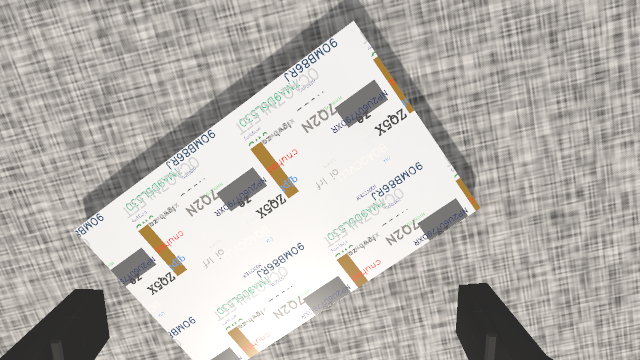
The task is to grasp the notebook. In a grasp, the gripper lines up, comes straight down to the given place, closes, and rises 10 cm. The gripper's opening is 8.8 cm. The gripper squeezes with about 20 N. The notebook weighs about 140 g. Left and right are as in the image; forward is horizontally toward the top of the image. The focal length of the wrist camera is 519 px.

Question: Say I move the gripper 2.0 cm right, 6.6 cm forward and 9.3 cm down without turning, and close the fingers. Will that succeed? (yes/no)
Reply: no

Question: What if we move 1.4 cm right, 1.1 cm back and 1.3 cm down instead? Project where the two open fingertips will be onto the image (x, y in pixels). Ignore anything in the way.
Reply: [178, 322] and [490, 317]

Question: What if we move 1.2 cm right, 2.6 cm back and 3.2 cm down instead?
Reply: [190, 333] and [460, 330]
